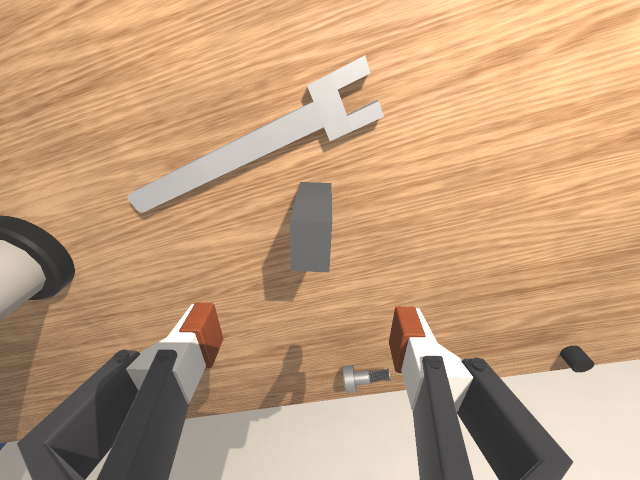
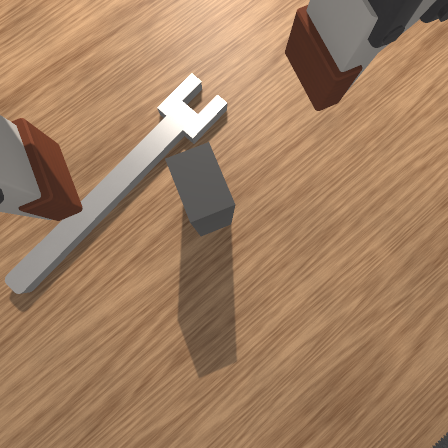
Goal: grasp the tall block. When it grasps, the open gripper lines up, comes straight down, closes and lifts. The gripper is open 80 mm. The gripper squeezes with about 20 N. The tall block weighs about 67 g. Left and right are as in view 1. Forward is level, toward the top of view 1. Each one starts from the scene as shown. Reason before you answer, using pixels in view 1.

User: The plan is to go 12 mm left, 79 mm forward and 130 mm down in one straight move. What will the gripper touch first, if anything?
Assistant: Path of the gripper's tip: [304, 323] to [299, 108]
Height above the table: 135 mm to 5 mm
After 147 mm, a finger hits the wrench at [356, 111].
Answer: The wrench

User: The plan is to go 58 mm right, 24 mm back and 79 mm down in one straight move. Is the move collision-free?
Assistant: Path of the gripper's tip: [304, 323] to [390, 266]
Height above the table: 135 mm to 56 mm
After 81 mm, a finger hits the tall block at [321, 260].
Answer: No
